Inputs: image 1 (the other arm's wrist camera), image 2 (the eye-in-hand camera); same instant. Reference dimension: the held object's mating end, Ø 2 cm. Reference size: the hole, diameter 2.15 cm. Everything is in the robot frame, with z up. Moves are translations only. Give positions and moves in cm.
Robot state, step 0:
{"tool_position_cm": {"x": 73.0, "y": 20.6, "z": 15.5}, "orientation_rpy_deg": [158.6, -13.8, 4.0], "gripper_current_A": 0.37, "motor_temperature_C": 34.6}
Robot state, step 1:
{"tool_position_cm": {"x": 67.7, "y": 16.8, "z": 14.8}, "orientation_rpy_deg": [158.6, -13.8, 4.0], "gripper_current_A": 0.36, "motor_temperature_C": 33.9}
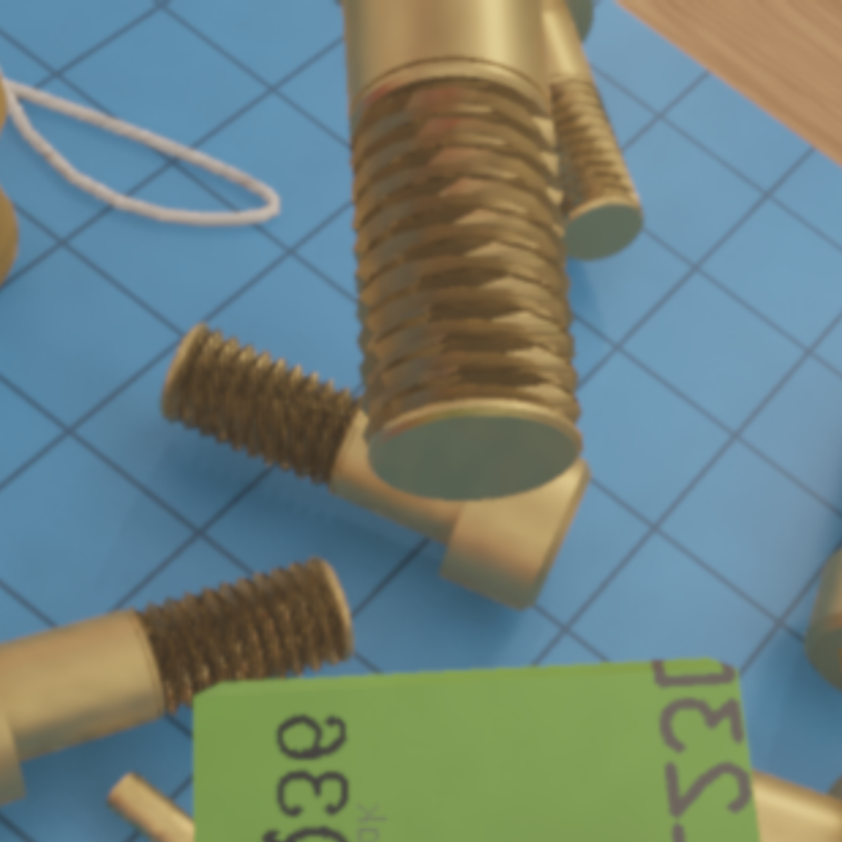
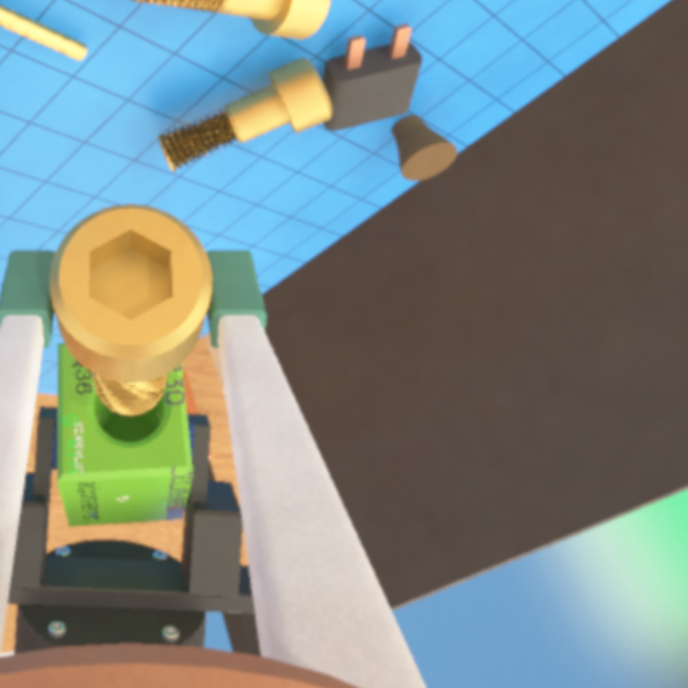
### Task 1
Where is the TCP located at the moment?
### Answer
{"x": 67.7, "y": 16.8, "z": 14.8}
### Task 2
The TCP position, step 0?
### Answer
{"x": 73.0, "y": 20.6, "z": 15.5}
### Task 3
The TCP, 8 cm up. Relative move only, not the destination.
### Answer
{"x": 0.0, "y": 0.0, "z": 8.0}
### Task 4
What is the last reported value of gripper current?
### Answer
0.36 A
